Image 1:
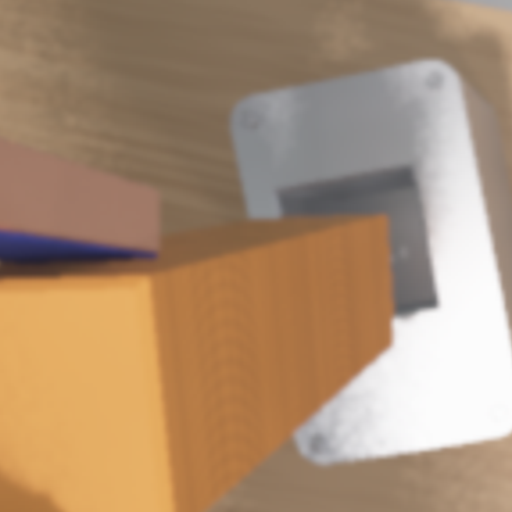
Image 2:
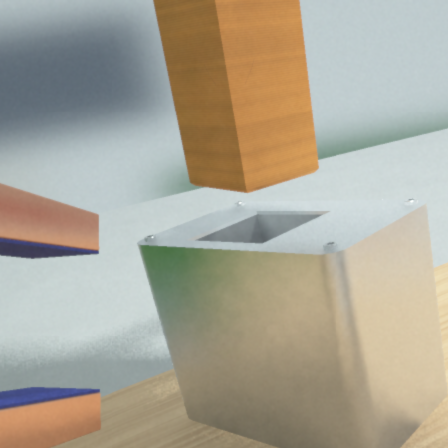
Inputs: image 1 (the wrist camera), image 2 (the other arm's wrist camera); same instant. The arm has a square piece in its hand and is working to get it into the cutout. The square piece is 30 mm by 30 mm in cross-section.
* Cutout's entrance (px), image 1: (357, 250)
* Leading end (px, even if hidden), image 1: (328, 281)
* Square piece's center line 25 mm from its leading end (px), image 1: (296, 295)
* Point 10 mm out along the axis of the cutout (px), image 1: (346, 250)
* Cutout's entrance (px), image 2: (258, 225)
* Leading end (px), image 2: (254, 179)
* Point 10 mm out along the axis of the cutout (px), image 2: (252, 197)
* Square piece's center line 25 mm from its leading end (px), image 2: (242, 99)
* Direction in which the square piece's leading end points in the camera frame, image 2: [0.11, 0.91, 0.39]
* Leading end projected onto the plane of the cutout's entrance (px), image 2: (265, 228)
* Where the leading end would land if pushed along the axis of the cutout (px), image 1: (347, 278)
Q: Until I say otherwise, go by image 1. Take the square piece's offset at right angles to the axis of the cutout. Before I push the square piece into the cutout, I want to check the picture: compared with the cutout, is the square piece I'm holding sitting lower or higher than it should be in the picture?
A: lower
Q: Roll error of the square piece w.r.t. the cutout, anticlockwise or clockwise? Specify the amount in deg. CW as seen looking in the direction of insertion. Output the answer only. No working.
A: Clockwise, 8.5 degrees
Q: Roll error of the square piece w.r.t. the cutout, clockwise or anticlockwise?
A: Clockwise
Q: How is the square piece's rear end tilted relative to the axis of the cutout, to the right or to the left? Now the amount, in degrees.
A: Right, 0.9 degrees
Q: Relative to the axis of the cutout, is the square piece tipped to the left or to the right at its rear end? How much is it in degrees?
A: Right, 0.9 degrees
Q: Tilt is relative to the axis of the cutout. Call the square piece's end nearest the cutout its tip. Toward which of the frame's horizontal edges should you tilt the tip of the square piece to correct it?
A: Toward the bottom edge
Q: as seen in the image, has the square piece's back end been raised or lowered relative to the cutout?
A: it's been lowered.
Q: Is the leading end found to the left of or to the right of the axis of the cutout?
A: Left
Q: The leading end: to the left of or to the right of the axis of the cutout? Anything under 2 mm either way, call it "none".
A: Left
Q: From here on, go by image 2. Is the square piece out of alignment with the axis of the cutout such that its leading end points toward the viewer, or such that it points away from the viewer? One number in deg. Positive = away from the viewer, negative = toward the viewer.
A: +2.8
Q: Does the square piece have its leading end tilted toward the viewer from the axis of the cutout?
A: No
